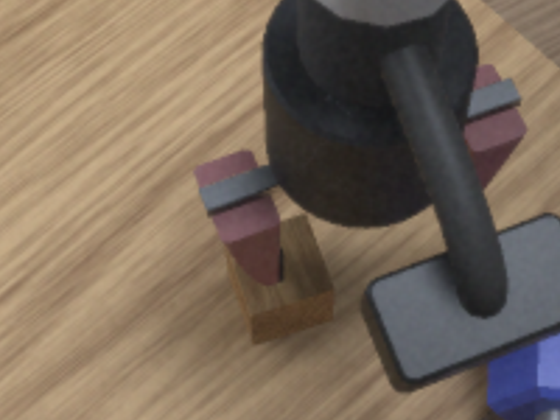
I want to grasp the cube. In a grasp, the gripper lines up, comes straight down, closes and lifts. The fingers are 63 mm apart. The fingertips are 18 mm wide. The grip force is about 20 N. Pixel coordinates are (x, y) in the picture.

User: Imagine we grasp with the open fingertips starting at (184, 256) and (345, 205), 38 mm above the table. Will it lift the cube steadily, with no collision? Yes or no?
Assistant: No
